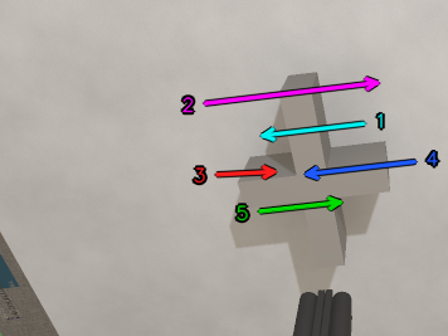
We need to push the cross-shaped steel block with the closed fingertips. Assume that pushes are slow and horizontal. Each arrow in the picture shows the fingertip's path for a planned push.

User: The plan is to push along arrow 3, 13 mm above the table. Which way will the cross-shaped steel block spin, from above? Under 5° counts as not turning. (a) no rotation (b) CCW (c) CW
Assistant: a
